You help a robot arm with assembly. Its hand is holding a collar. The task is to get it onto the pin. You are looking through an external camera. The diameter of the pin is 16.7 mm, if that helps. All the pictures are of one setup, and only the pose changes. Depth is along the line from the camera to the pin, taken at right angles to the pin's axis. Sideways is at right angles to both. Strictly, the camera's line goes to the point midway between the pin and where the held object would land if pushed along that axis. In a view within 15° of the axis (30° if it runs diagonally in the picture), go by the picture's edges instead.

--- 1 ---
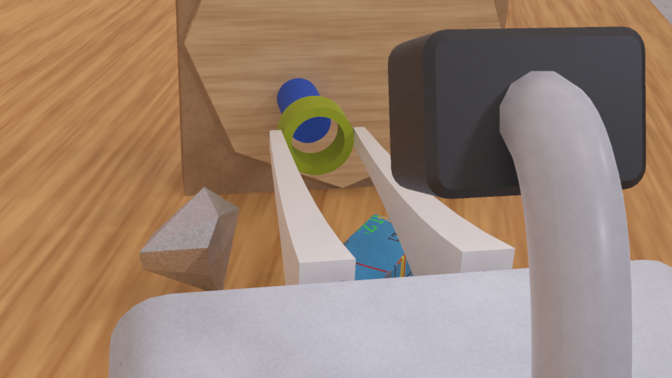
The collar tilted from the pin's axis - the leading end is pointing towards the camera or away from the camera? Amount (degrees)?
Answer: 0 degrees
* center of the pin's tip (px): [309, 122]
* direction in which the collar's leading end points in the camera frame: [-0.20, -0.43, 0.88]

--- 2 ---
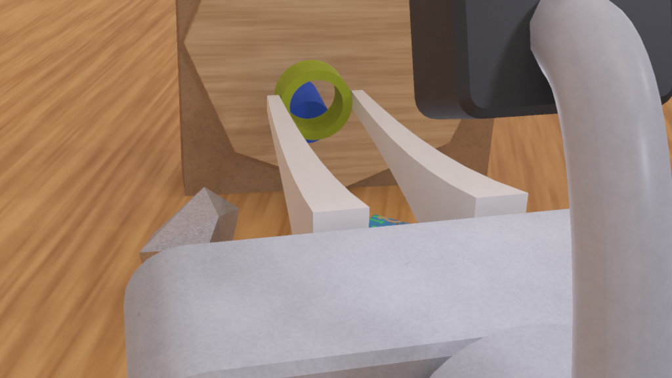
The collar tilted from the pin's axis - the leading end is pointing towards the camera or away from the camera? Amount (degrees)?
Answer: towards, 1 degree
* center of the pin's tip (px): [309, 122]
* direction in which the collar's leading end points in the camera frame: [-0.23, -0.43, 0.87]

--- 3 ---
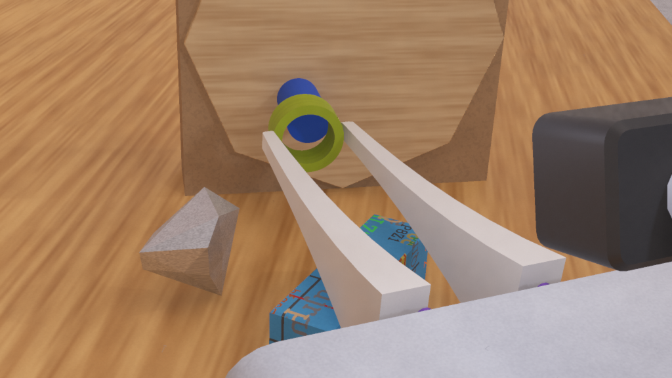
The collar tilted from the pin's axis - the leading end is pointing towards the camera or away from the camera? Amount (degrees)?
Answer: 0 degrees
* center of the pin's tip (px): [309, 122]
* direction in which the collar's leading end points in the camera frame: [-0.20, -0.43, 0.88]

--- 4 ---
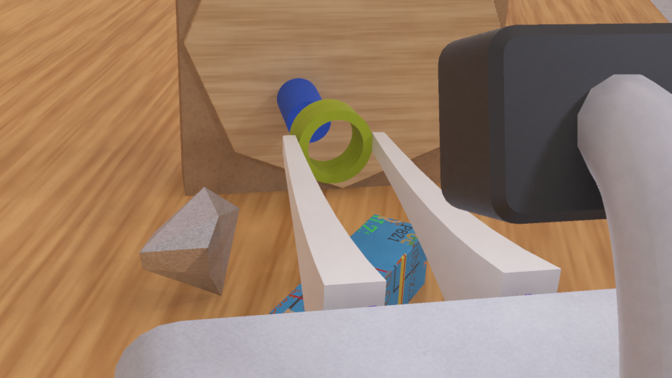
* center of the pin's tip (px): [309, 122]
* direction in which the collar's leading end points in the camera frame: [-0.29, -0.39, 0.88]

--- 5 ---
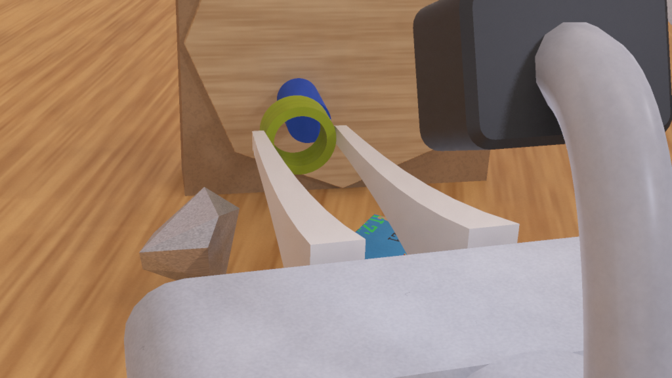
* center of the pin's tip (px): [309, 122]
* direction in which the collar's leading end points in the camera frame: [-0.21, -0.43, 0.88]
